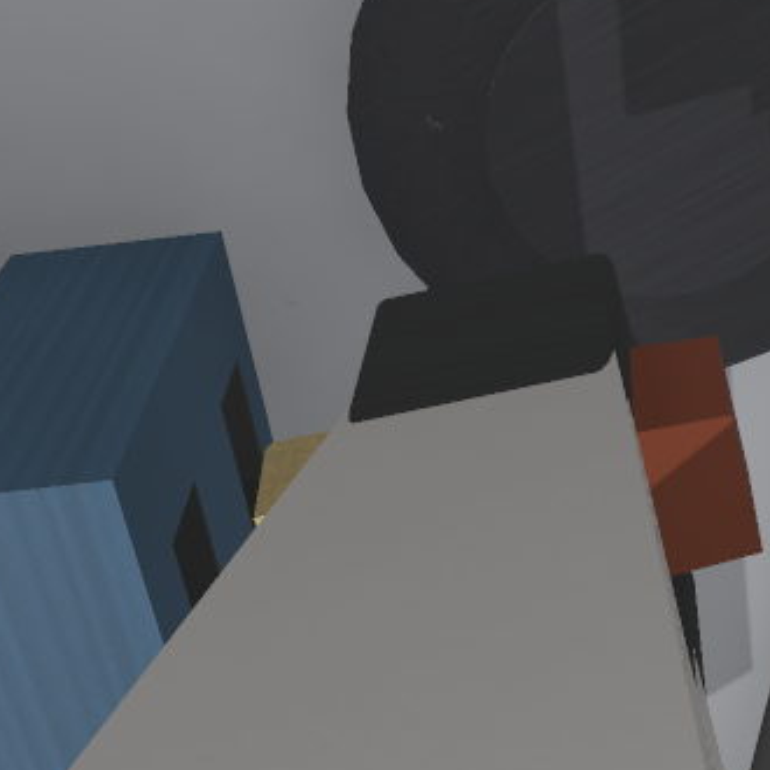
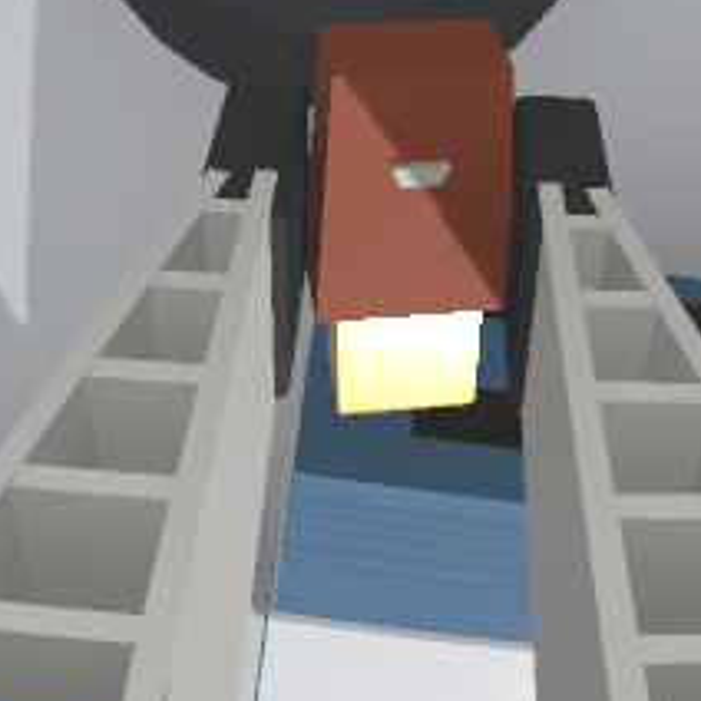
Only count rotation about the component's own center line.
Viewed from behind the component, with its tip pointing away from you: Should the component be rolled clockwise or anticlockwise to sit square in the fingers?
Clockwise

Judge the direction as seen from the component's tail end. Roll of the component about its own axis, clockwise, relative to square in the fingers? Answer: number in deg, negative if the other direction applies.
-11

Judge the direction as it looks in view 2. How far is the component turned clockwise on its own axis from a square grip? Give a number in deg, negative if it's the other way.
-11
